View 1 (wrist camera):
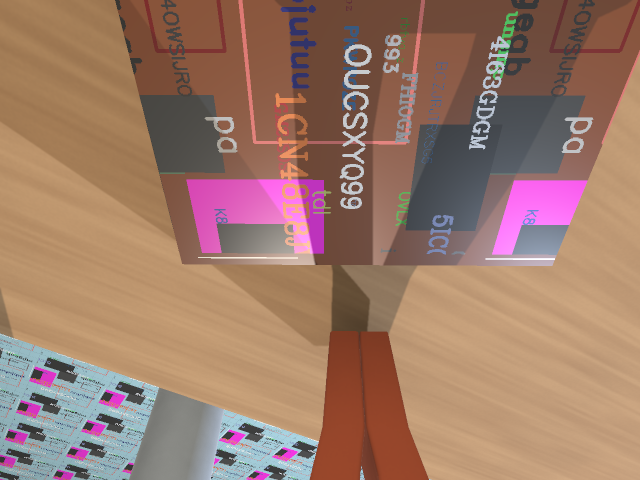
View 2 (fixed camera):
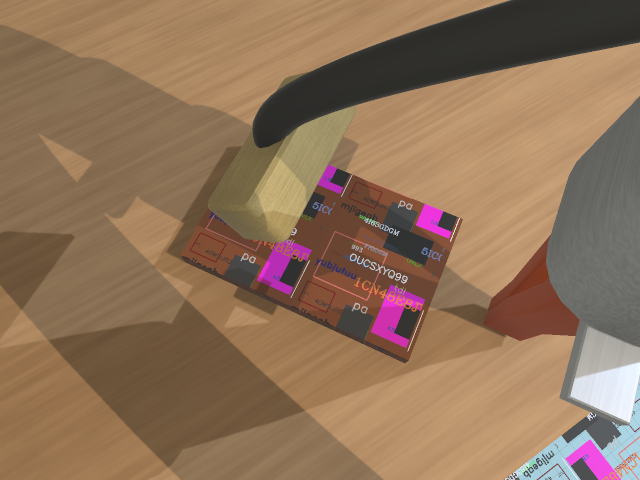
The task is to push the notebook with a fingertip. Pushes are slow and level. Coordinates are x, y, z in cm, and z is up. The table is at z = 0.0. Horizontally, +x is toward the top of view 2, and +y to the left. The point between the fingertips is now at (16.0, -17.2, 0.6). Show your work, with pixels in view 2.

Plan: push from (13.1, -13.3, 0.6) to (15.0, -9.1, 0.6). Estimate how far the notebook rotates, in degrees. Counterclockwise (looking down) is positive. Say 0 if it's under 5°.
Center of mass: (323, 240)
Path: (440, 374) to (360, 337)
Looking along the push, its line passes 4.3 cm left of the center of mass.
Pushing on the left turns it clockwise.
Answer: -12
